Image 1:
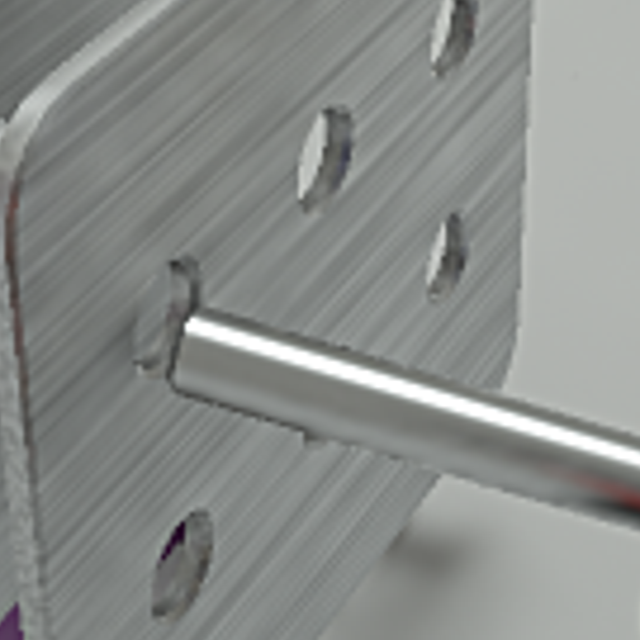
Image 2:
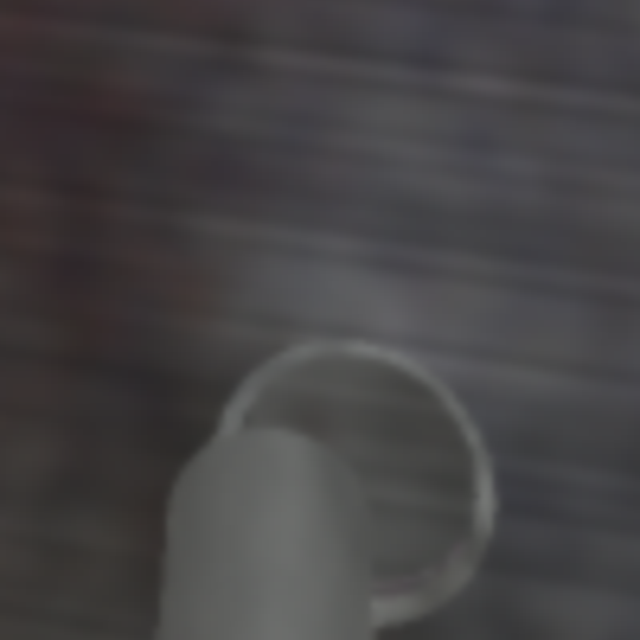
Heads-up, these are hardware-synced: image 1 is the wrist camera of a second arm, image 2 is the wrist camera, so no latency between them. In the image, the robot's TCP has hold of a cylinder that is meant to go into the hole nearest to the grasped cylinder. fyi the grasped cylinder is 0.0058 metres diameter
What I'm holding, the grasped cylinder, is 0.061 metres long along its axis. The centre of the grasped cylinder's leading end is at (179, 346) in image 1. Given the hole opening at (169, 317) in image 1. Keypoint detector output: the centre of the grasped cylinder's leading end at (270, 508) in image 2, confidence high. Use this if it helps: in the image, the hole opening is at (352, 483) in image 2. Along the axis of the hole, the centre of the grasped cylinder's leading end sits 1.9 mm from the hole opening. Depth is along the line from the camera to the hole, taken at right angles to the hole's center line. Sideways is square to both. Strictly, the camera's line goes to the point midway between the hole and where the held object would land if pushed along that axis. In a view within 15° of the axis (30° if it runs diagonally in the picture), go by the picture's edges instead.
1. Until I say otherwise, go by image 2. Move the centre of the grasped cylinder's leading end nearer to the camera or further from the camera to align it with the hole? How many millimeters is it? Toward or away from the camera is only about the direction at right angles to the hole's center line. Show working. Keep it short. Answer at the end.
Image 2: tip at (270, 508), hole at (352, 483)
Image 1: tip at (179, 346), hole at (169, 317)
Let g be the gap along the axis, d the offset away from image 2's camera, and s the offset to the right in image 2
s ≈ -1.7 mm
In image 2 it looks 1.8 mm out along the axis: 0.4 g + 0.92 d + 0.02 s = 1.8
In image 1 it looks 1.2 mm out along the axis: 0.9 g + 0.13 d + 0.42 s = 1.2
Solving: g = 2.0 mm, d = 1.1 mm
So: nearer, 1.1 mm
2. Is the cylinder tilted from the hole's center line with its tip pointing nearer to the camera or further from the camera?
nearer
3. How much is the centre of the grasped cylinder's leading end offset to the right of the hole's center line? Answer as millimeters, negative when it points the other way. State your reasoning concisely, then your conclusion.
Tip at (270, 508), hole at (352, 483)
Gap along the axis ≈ 1.9 mm
Pushed straight in, it lands at (283, 483)
Its miss has a component of 60.8 px to the left
Scale that way ≈ 35.23 px/mm
Offset = 60.8 / 35.23 = 1.7 mm
So: -1.7
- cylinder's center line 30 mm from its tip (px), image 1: (633, 482)
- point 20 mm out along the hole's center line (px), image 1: (451, 403)
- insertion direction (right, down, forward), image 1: [-0.92, -0.26, 0.28]
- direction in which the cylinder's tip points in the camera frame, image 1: [-0.96, -0.28, 0.03]
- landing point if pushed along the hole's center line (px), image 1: (152, 338)
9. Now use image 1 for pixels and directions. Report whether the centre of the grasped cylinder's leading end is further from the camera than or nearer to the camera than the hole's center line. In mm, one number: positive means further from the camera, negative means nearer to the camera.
-1.3
